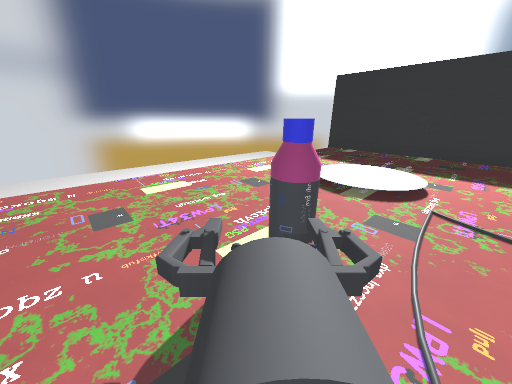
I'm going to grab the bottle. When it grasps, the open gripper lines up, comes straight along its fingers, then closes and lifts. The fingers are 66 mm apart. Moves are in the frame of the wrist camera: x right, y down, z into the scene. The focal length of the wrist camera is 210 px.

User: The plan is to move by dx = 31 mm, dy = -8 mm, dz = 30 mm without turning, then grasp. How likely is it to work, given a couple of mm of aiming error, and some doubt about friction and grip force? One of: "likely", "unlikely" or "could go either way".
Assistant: unlikely
